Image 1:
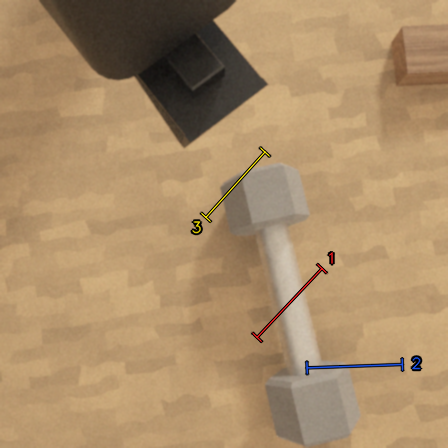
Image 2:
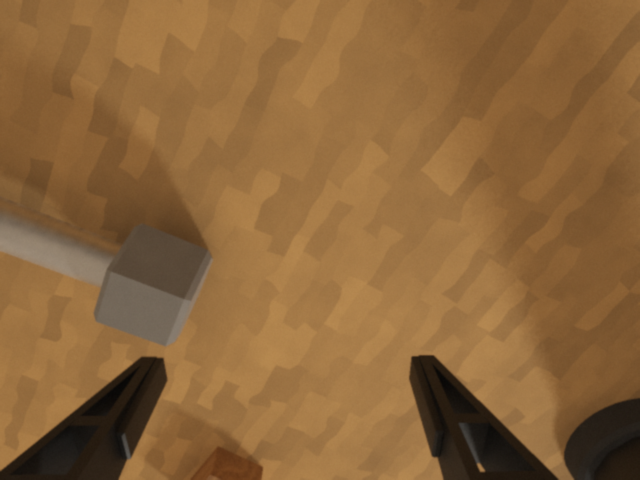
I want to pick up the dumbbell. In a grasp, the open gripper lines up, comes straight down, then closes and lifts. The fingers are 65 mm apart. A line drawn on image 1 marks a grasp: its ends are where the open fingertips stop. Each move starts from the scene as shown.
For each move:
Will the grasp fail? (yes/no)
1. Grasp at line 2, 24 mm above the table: yes
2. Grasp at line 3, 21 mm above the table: yes
